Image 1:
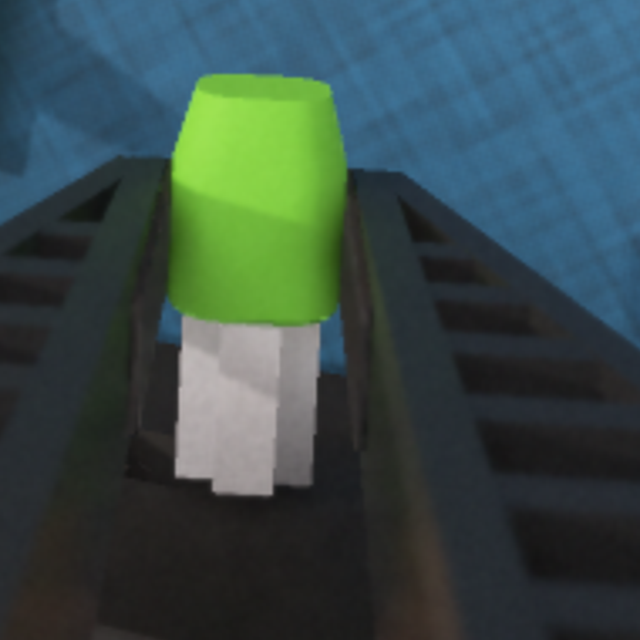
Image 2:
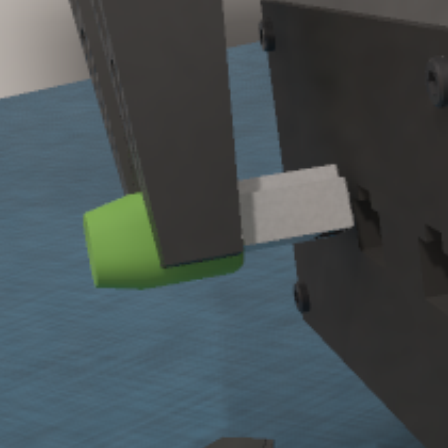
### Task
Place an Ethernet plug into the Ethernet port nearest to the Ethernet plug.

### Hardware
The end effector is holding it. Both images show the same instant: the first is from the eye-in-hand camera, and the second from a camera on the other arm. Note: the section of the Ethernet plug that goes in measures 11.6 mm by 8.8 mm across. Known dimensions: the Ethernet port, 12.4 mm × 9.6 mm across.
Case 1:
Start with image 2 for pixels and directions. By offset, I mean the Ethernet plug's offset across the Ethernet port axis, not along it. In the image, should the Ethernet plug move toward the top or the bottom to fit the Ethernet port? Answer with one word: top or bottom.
bottom
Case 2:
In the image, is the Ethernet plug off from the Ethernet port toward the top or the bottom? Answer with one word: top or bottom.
top
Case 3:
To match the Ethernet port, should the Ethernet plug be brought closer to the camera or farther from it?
Closer
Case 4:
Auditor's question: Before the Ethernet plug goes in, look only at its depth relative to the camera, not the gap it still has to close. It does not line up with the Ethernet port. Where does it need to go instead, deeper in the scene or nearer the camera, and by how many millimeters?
Nearer the camera, 6.6 mm
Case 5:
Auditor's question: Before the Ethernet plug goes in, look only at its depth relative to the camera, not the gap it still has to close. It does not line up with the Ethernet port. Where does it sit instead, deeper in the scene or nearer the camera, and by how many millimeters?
Deeper in the scene, 6.6 mm
